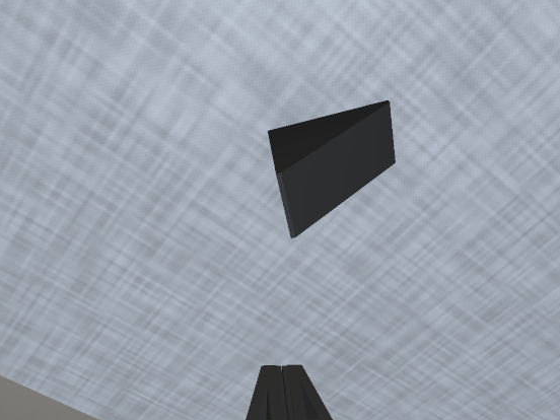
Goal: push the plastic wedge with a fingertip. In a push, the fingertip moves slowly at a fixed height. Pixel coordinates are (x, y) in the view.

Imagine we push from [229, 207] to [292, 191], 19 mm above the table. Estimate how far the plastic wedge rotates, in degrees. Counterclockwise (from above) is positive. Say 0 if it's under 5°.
12
